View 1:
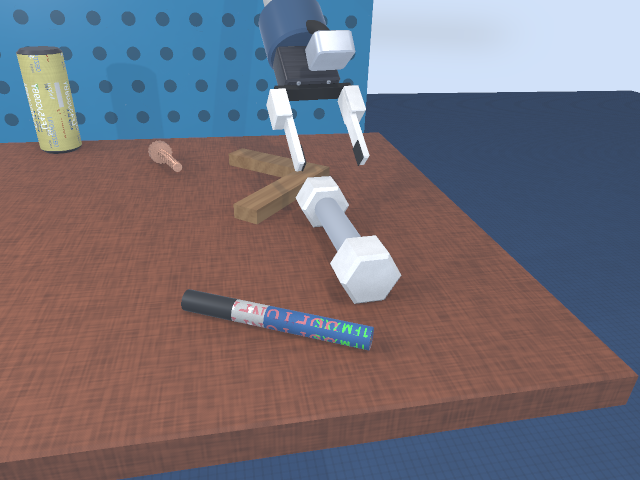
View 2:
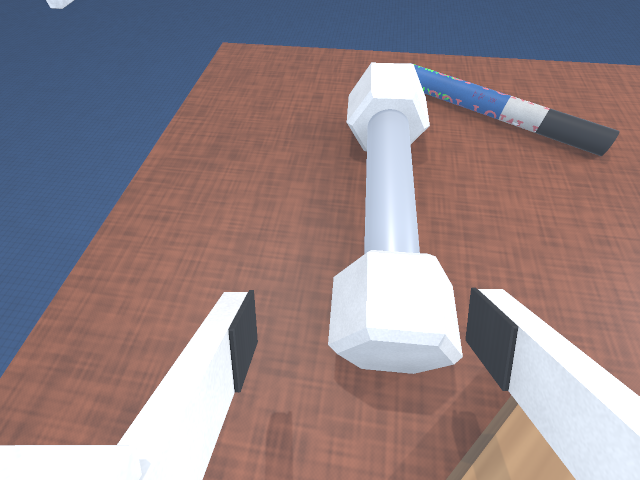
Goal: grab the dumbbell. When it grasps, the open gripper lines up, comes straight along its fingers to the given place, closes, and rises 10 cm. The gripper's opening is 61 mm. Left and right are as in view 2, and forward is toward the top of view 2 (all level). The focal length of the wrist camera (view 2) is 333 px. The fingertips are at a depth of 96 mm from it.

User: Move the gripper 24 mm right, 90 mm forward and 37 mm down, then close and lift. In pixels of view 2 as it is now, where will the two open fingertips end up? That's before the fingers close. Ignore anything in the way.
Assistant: [332, 181] and [447, 179]

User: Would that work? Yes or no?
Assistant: Yes

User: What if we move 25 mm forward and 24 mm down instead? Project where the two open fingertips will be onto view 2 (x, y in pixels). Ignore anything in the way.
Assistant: [274, 279] and [430, 277]
